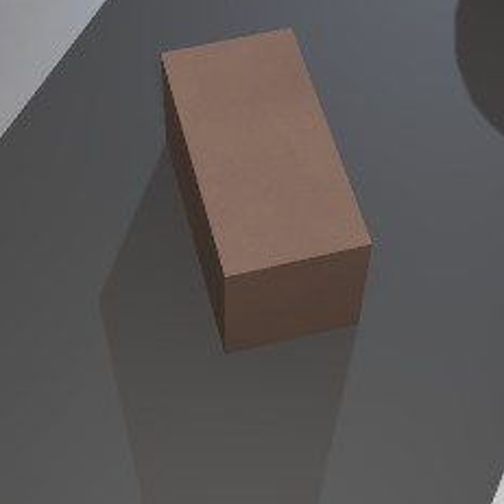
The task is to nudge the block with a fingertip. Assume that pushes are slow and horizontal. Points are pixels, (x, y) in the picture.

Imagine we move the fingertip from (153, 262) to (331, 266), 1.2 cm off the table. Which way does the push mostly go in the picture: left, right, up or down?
right

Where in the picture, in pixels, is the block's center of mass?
(259, 187)

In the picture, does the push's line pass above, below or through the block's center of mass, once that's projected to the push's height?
Below it

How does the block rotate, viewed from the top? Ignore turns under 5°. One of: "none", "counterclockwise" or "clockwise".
counterclockwise
